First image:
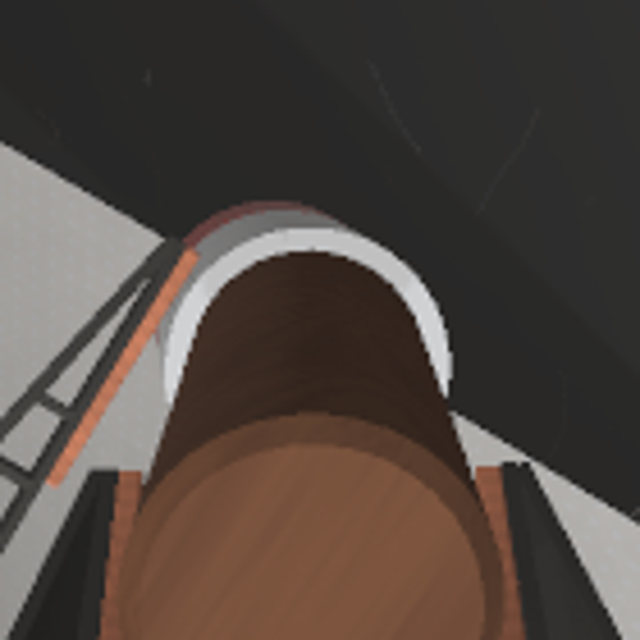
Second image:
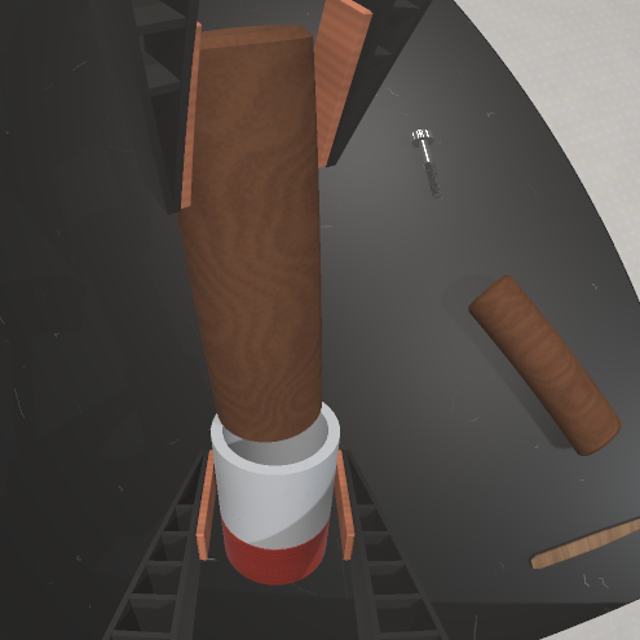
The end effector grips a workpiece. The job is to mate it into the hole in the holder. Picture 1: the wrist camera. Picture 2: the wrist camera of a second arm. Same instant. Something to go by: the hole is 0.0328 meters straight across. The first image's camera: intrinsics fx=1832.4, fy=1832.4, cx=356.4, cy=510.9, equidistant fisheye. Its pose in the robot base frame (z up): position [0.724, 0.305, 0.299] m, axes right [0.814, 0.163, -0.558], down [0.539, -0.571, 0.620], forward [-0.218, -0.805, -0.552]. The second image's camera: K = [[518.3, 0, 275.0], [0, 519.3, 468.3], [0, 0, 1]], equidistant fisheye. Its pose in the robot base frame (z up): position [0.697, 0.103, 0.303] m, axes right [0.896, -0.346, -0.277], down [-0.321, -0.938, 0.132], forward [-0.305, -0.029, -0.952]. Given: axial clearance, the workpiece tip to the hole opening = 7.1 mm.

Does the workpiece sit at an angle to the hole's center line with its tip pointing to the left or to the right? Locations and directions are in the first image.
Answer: right
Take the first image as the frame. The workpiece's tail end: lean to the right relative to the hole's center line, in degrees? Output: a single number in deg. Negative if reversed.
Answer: -6
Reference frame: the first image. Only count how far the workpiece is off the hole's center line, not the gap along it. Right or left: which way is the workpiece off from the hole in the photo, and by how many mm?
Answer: Left, 1 mm
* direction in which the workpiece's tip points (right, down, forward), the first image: [-0.03, -0.27, 0.96]
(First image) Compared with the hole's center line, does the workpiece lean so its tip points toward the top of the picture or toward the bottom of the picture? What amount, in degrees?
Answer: up, 2°
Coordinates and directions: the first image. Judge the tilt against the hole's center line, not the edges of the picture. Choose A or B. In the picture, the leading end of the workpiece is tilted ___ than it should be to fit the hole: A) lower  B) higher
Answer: B
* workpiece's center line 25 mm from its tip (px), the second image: [262, 341]
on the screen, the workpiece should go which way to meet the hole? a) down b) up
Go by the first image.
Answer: a
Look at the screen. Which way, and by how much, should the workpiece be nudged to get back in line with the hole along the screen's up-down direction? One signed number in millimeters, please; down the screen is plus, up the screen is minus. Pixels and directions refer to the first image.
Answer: +2 mm
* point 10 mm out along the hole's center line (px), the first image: [316, 382]
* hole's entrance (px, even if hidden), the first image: [308, 370]
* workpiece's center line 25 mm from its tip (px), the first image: [308, 403]
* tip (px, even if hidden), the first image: [308, 364]
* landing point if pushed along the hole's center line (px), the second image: [269, 424]
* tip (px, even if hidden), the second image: [269, 407]
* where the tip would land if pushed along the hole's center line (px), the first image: [302, 356]
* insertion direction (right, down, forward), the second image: [0.00, 0.69, 0.72]
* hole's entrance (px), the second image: [275, 427]
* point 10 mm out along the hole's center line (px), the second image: [275, 402]
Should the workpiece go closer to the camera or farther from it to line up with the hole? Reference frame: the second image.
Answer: Closer
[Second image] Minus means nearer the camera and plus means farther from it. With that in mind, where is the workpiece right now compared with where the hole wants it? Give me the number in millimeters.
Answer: +1 mm
